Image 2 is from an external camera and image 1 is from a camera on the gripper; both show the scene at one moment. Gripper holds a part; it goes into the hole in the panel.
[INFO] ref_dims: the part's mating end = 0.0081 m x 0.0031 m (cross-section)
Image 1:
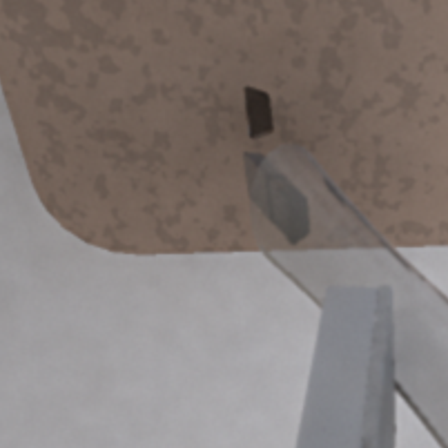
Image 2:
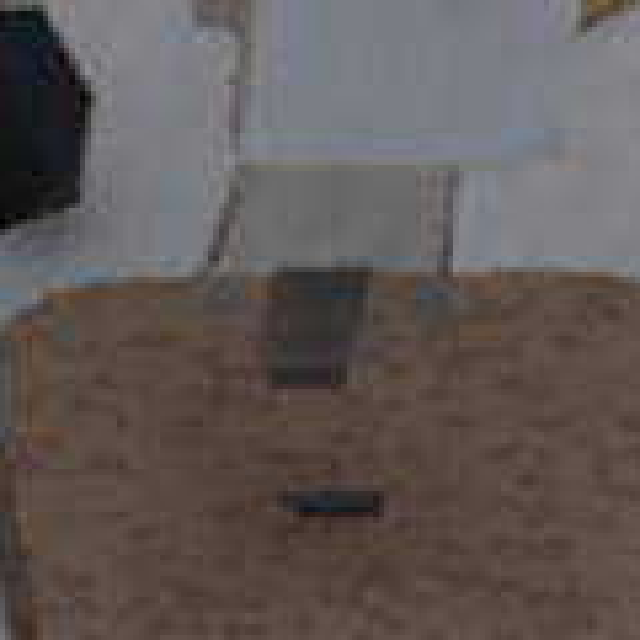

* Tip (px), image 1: (254, 172)
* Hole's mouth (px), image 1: (258, 113)
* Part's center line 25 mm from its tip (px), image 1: (335, 256)
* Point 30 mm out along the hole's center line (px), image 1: (239, 214)
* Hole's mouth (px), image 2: (334, 504)
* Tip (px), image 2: (305, 373)
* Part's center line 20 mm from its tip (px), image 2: (331, 247)
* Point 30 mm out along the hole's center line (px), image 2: (369, 181)
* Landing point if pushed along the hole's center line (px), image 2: (291, 505)
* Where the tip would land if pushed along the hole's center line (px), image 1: (261, 133)

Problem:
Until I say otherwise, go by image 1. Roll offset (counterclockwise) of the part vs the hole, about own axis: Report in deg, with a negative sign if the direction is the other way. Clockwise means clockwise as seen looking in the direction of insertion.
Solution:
0

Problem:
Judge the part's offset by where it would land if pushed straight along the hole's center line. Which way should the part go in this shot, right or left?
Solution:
It should go left.

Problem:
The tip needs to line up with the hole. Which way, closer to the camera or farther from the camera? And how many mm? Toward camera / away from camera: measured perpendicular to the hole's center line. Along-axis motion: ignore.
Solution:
3.4 mm closer

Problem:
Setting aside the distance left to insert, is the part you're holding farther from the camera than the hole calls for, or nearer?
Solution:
Farther

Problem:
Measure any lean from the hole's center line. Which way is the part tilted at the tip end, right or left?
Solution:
Left

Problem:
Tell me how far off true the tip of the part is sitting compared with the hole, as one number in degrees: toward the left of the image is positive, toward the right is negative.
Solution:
30°

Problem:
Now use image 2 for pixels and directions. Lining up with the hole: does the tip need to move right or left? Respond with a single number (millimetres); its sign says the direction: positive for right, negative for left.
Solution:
3.5

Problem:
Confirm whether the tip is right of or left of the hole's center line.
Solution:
Left
